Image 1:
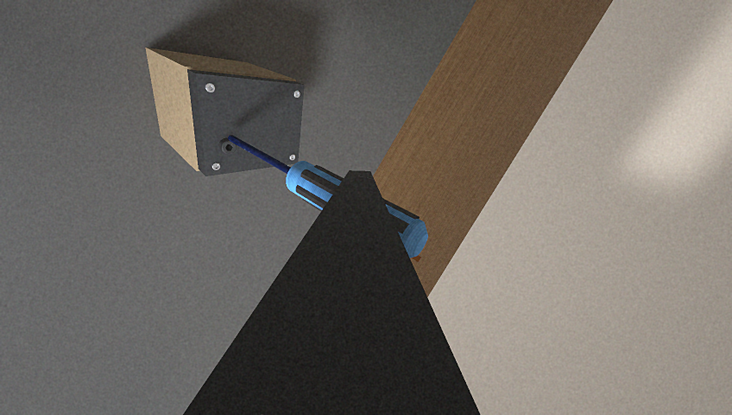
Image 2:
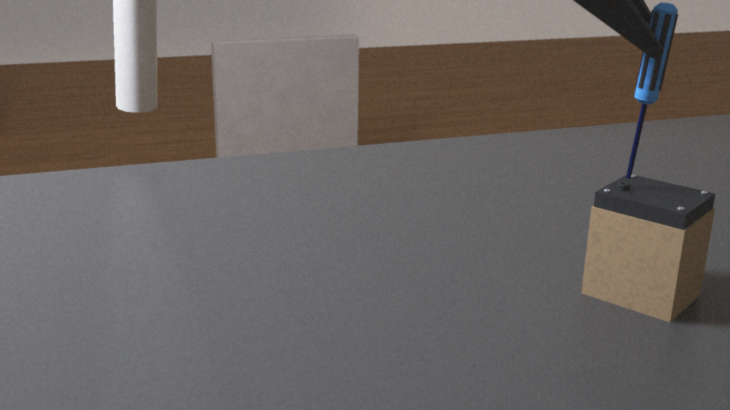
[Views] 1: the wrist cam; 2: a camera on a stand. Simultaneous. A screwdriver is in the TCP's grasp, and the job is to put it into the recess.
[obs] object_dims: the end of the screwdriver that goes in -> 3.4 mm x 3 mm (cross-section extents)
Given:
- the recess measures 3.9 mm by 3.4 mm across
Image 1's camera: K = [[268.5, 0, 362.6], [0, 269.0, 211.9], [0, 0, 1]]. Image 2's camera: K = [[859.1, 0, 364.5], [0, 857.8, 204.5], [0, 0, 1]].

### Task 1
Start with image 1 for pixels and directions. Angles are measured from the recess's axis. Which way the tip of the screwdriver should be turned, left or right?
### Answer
It should be turned to the right.

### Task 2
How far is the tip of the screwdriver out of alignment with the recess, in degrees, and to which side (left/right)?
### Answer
5 degrees, left

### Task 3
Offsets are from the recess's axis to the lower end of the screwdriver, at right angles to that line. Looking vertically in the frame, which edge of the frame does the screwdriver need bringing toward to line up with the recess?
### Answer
The bottom edge
